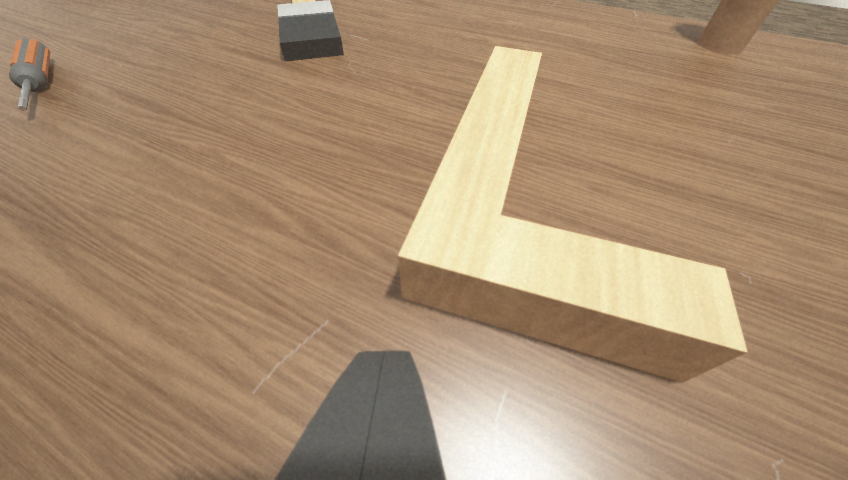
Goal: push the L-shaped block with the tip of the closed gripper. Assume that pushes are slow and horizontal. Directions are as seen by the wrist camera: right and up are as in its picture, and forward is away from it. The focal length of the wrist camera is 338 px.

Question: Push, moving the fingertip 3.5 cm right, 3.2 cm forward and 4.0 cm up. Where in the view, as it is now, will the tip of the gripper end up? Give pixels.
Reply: (484, 226)

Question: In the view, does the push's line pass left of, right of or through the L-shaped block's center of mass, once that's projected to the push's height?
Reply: Through it

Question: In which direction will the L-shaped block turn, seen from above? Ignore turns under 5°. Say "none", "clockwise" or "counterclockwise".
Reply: none

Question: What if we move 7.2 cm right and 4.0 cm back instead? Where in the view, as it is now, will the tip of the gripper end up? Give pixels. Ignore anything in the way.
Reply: (764, 432)
